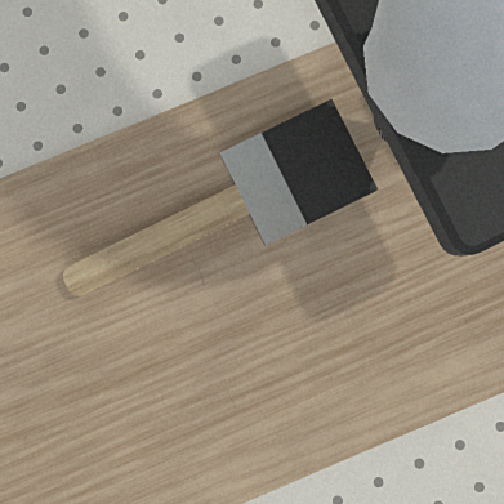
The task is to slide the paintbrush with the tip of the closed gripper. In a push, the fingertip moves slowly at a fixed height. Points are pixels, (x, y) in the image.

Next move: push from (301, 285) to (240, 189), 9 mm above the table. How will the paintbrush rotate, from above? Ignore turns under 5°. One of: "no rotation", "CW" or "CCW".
no rotation
